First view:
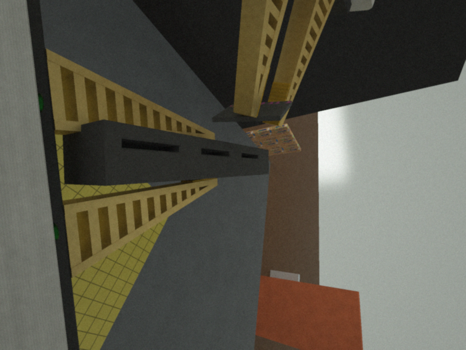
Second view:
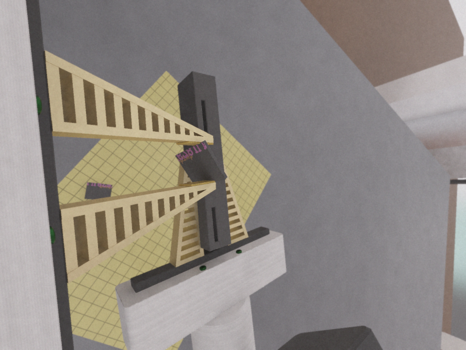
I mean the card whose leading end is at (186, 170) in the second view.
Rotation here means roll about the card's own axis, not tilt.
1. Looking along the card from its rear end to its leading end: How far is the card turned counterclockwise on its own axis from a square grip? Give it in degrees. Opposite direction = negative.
27.9

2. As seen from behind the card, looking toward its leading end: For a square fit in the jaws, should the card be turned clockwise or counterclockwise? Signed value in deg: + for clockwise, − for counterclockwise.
27.9

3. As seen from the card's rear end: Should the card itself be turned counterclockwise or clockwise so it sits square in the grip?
clockwise

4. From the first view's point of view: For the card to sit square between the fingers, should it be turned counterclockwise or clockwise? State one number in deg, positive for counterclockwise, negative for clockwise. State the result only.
-27.9
